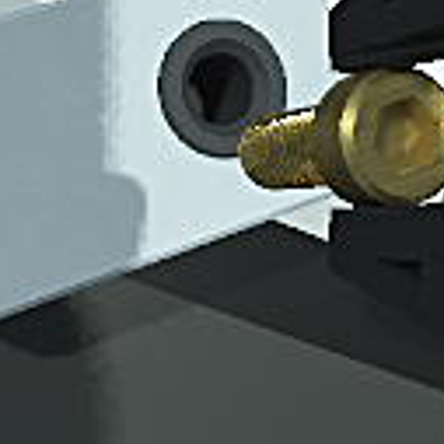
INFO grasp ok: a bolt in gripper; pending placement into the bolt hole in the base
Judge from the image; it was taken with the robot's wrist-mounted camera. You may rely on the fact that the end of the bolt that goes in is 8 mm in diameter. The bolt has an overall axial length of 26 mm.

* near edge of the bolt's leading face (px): (238, 158)
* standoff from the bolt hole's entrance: 30.1 mm
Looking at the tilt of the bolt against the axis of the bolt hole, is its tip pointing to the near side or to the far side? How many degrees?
0.1° to the near side
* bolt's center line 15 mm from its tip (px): (343, 143)
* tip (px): (271, 152)
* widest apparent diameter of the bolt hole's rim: 74 px
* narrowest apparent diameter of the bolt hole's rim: 66 px
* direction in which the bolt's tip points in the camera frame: [-0.43, 0.00, 0.90]
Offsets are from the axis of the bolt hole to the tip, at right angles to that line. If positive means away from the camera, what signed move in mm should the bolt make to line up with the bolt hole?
+10.7 mm
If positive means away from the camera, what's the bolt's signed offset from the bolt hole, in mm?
-10.7 mm
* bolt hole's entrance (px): (226, 87)
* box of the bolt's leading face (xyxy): [237, 115, 304, 189]
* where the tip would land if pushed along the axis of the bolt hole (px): (158, 166)
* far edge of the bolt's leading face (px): (303, 146)
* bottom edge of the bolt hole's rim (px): (232, 124)
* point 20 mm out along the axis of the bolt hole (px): (302, 71)
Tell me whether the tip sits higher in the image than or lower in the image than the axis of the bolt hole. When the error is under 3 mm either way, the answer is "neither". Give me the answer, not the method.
lower
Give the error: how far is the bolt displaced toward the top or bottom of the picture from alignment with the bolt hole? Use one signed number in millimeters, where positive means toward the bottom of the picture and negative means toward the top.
+8.0 mm
